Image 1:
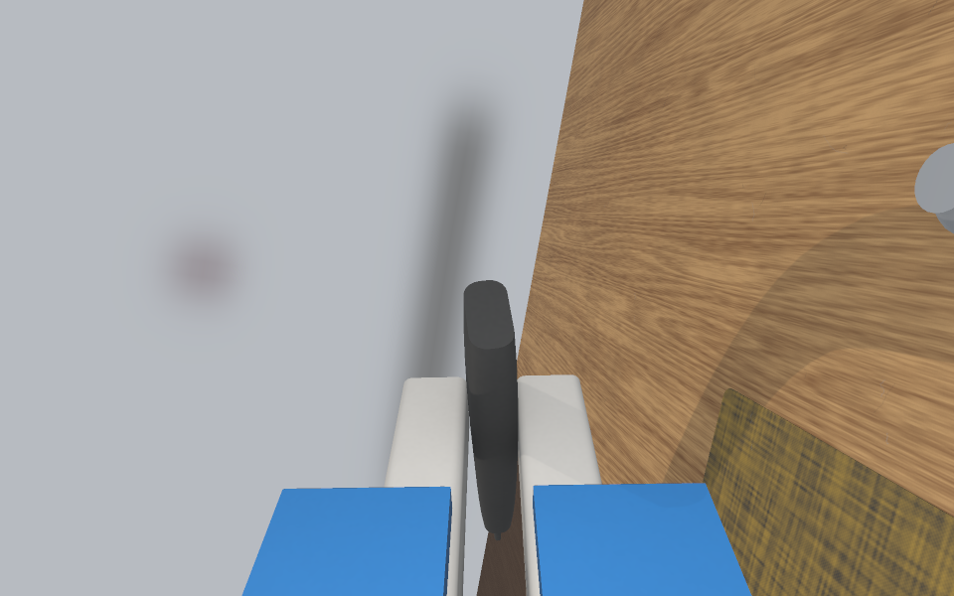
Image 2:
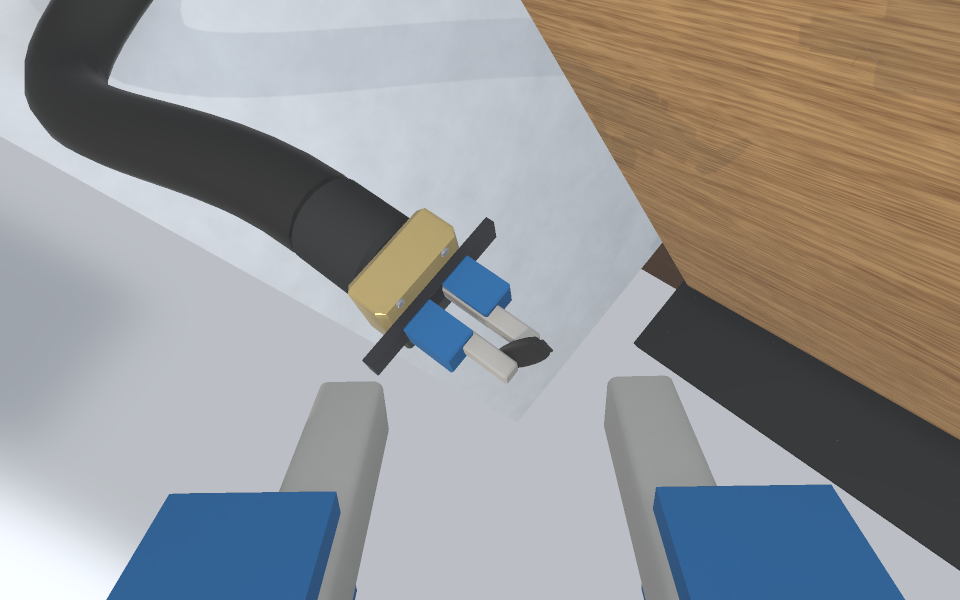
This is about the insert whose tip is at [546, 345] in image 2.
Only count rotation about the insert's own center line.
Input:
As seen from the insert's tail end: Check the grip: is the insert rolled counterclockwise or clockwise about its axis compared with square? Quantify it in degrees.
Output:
6 degrees counterclockwise
